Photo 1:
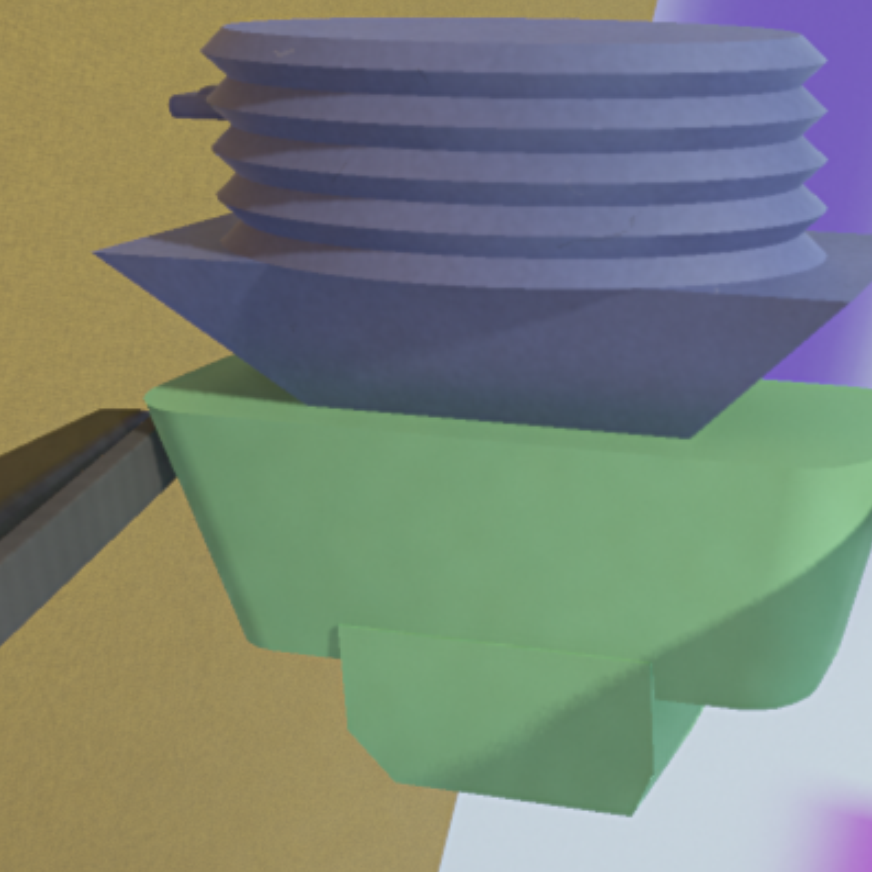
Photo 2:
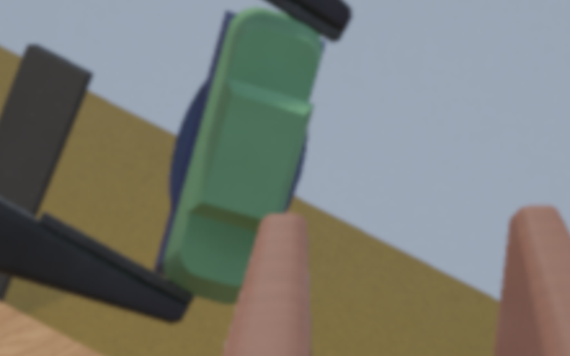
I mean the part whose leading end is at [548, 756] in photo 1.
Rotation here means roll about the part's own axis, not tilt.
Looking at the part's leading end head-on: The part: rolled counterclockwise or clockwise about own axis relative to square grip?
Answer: counterclockwise
